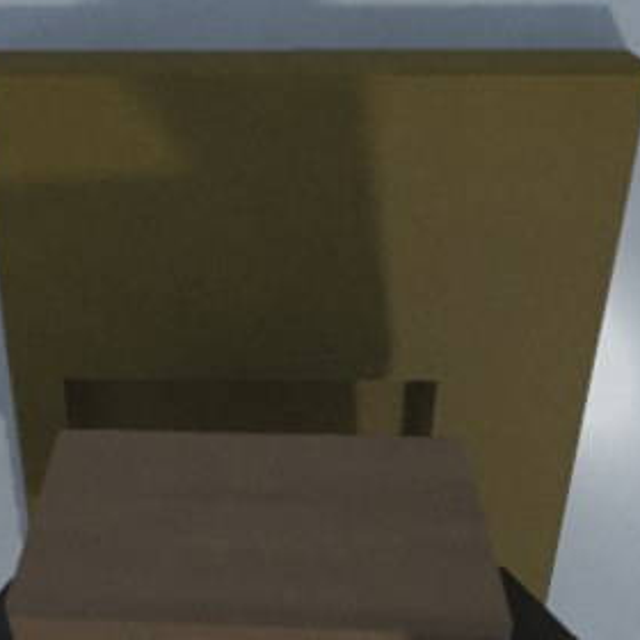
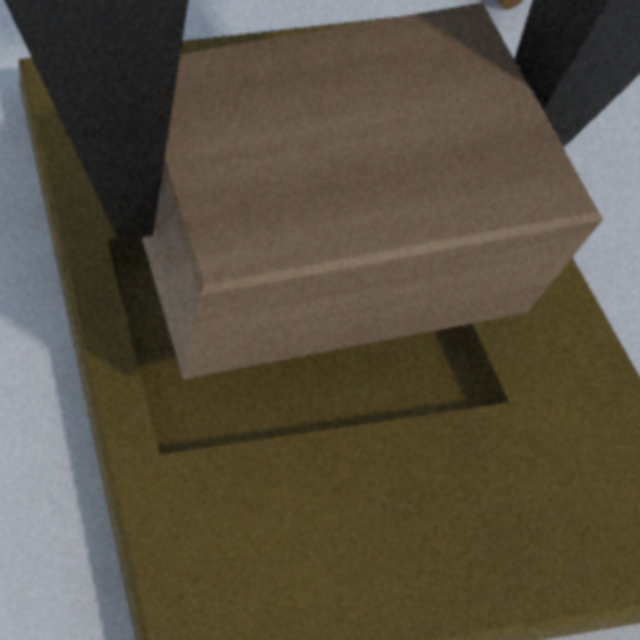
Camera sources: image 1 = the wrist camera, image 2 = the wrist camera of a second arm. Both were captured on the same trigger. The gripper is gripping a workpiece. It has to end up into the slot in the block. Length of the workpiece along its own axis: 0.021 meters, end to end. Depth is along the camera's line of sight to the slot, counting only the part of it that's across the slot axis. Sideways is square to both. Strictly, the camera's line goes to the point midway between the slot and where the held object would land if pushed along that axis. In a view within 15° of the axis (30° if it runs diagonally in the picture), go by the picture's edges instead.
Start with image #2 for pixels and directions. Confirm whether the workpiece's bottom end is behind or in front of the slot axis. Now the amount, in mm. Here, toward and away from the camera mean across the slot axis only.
behind, 4.8 mm

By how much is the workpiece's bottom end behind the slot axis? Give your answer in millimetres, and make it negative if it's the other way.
4.8

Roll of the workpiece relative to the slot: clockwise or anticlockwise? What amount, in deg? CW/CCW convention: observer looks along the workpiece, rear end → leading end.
anticlockwise, 2°

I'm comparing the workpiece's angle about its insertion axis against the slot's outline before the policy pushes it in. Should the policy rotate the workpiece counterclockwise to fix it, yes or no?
No.

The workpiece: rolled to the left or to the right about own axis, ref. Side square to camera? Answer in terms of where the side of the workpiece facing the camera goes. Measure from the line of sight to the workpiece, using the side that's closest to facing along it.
right

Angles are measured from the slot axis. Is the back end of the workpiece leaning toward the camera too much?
Yes

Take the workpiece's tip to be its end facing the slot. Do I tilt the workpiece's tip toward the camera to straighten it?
Yes.
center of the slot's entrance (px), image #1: [249, 487]
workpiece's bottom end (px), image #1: [261, 529]
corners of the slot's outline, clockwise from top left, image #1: [63, 378], [437, 381], [414, 585], [83, 581]
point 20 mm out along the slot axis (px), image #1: [250, 637]
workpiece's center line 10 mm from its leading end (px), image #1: [259, 614]
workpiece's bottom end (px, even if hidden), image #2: [314, 240]
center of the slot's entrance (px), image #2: [297, 316]
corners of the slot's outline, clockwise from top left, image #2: [106, 238], [413, 199], [509, 402], [159, 454]
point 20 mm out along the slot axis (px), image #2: [334, 220]
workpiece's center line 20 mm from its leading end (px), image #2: [352, 137]
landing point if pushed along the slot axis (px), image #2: [296, 288]
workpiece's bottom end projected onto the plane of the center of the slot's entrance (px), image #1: [259, 460]
